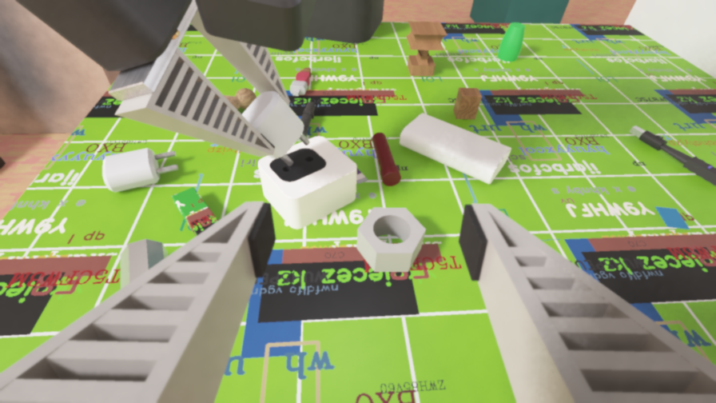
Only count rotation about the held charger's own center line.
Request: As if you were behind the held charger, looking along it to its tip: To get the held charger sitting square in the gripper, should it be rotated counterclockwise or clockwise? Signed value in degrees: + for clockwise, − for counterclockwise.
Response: -31.2
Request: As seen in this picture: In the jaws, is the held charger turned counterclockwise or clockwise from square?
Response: Clockwise
